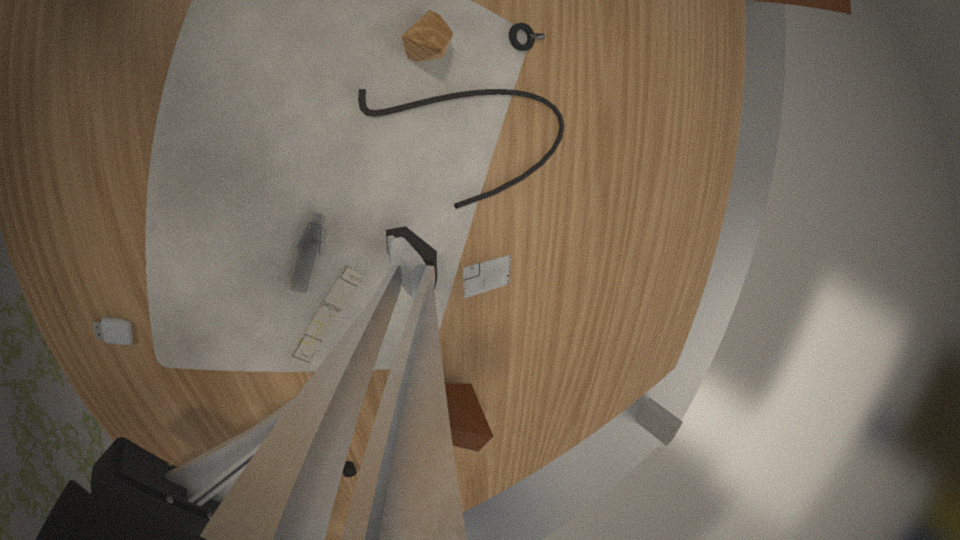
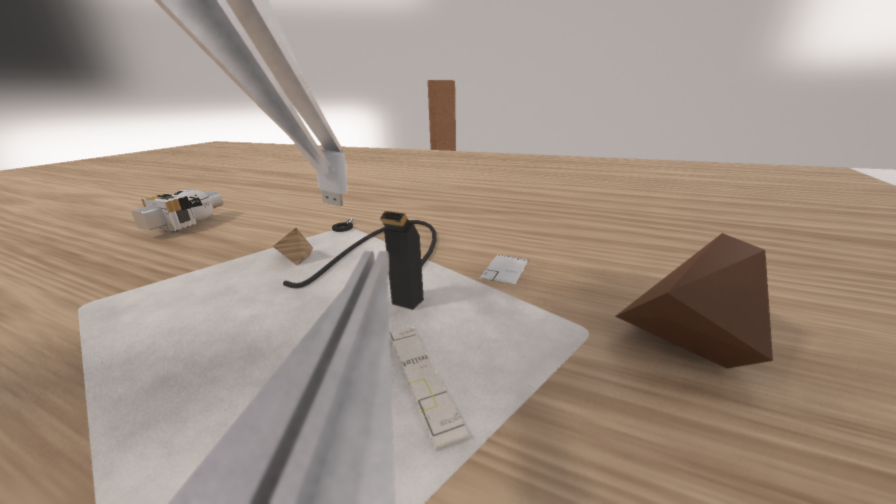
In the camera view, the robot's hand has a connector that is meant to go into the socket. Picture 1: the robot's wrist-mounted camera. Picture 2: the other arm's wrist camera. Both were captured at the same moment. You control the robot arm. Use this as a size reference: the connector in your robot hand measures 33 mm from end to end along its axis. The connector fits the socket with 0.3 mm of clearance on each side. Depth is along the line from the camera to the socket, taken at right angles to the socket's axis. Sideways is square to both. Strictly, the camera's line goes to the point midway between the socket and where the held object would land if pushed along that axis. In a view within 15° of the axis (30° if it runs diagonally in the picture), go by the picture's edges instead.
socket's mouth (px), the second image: x=392, y=216
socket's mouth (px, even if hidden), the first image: x=423, y=284
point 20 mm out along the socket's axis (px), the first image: x=418, y=302
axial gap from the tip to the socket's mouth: 19.9 mm
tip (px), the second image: x=333, y=203
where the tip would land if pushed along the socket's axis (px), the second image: x=348, y=223

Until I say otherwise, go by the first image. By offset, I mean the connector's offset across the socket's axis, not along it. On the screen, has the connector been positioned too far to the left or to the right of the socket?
It has been positioned too far to the left.

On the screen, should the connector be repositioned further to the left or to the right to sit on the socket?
It should be repositioned further to the right.
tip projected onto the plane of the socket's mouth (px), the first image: x=400, y=233
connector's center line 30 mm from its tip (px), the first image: x=417, y=279
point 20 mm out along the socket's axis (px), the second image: x=380, y=195
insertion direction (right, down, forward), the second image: [0.26, 0.56, 0.78]
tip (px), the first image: x=392, y=248

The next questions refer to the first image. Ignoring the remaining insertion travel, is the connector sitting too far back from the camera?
No.
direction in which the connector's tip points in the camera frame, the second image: [-0.08, 0.89, 0.45]
